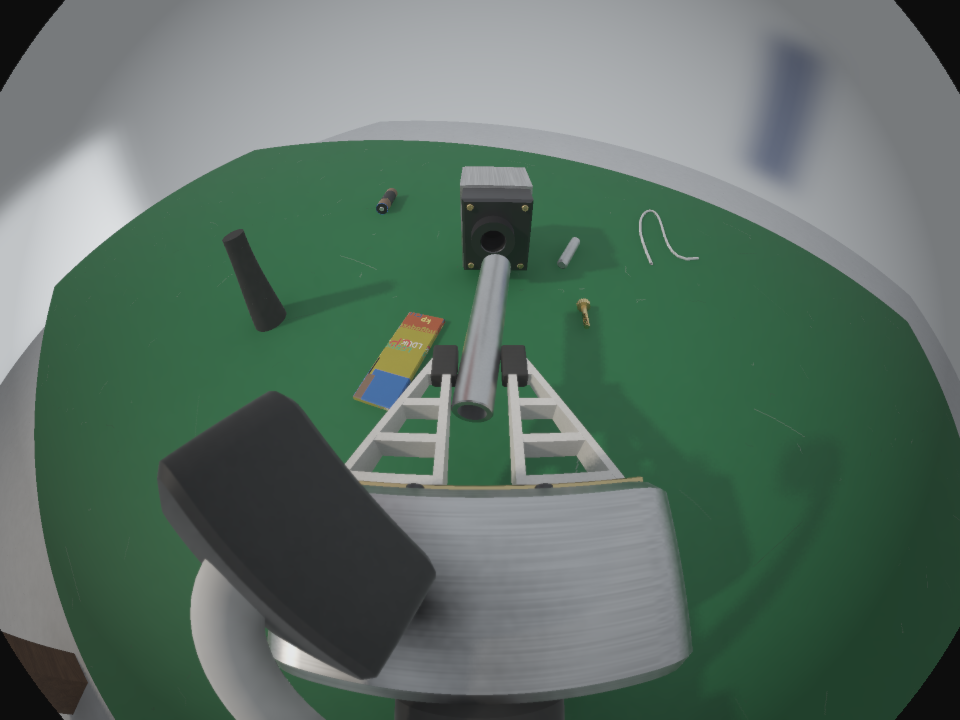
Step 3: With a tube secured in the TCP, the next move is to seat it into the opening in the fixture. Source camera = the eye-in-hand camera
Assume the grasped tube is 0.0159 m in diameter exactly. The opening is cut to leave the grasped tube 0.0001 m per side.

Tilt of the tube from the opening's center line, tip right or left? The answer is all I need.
Right
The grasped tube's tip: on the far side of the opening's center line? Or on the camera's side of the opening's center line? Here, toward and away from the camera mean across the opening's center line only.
Camera's side
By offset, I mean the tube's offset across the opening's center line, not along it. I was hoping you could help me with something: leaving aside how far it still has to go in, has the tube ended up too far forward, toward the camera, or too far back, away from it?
forward
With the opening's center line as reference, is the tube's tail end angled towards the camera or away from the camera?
Away
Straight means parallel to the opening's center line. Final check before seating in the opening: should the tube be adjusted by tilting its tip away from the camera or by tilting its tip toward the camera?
It should be adjusted by tilting its tip 2.3° away from the camera.
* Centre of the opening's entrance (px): (493, 241)
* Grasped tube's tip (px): (496, 266)
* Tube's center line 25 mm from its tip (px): (491, 295)
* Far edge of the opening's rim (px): (493, 252)
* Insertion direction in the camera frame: [0.00, -0.75, 0.66]
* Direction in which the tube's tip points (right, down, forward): [0.13, -0.77, 0.62]
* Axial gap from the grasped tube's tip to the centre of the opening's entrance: 43.5 mm
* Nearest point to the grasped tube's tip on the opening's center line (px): (495, 278)
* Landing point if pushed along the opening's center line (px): (493, 230)
